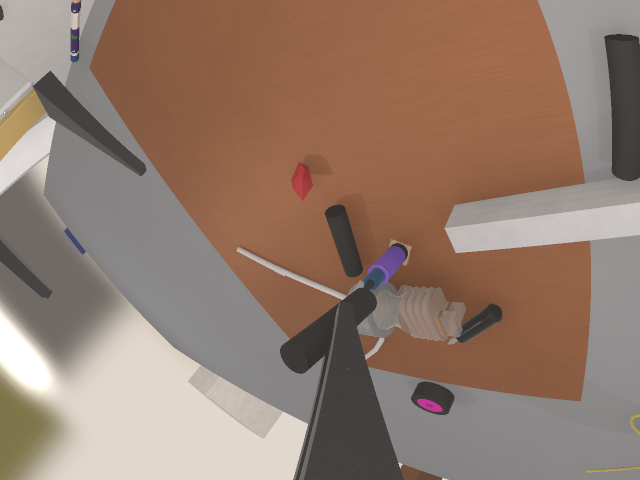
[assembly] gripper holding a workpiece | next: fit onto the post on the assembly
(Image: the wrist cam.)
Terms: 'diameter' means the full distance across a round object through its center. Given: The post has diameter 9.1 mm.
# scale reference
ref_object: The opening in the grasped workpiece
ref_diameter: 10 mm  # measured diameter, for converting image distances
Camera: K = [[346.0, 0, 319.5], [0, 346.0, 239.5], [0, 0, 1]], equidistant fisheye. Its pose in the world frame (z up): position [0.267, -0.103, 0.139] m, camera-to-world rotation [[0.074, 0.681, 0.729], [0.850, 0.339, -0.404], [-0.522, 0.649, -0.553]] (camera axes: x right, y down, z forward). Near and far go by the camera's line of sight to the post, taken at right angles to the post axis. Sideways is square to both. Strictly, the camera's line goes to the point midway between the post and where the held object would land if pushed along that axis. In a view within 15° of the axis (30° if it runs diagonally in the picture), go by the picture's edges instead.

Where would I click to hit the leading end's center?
(364, 300)
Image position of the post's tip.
(365, 288)
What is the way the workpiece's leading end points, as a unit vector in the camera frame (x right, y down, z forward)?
[0.58, -0.28, 0.77]
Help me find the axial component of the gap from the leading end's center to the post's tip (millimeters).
9 mm
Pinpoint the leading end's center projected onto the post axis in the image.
(358, 296)
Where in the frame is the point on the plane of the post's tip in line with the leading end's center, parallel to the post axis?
(371, 292)
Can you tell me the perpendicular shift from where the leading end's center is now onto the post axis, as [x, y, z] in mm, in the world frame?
[-0.5, -3.5, -0.2]
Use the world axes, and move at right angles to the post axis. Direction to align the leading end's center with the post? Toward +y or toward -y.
-y
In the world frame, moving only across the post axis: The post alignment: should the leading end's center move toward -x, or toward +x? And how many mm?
-x, 1 mm
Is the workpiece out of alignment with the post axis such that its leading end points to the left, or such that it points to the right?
right
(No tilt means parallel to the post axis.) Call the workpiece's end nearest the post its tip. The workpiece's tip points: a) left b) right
b
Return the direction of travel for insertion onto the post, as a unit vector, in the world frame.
[0.41, 0.00, -0.91]
